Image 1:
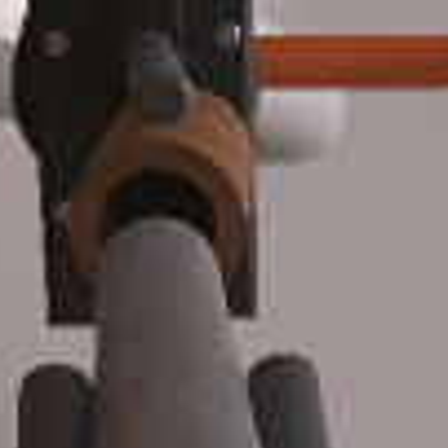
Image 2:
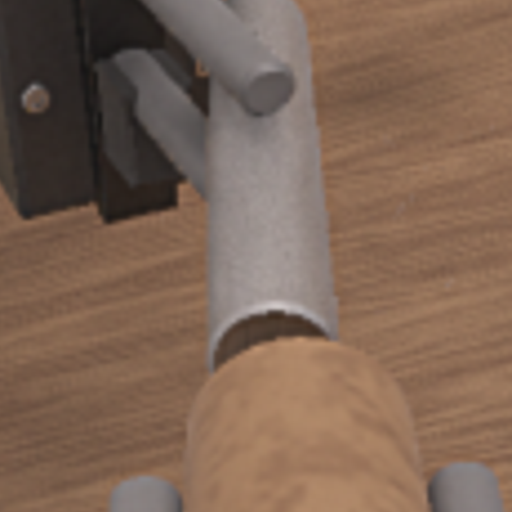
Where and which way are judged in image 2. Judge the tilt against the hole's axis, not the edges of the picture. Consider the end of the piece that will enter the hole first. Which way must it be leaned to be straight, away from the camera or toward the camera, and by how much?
Toward the camera, 5.8°
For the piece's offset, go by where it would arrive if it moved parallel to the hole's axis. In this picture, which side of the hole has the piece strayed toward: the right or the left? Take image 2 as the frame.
It has strayed toward the left.
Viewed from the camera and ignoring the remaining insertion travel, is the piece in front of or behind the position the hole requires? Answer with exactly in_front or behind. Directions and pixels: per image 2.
in_front
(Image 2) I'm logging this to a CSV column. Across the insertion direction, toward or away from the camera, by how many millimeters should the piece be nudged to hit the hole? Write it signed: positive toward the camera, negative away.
-1
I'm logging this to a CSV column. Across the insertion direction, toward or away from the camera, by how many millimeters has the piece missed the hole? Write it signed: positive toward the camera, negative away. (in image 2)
1
